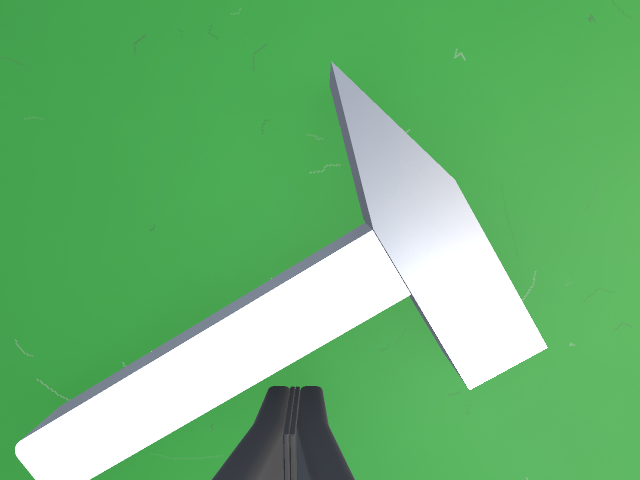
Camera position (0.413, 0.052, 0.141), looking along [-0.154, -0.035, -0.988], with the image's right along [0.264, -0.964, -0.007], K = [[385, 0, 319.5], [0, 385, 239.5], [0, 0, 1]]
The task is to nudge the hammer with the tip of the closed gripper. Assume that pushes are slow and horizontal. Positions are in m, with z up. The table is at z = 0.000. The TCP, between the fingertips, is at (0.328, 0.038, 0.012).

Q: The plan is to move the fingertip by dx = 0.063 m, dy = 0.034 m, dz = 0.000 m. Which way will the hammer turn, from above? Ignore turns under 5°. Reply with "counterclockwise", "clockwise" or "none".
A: clockwise

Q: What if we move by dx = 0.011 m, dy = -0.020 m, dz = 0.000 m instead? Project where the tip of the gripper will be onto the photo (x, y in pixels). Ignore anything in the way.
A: (354, 403)

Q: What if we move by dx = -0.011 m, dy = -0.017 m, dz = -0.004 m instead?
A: (331, 444)

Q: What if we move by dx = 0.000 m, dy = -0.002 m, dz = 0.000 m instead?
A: (301, 417)

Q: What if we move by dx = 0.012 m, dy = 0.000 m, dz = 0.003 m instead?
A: (303, 391)
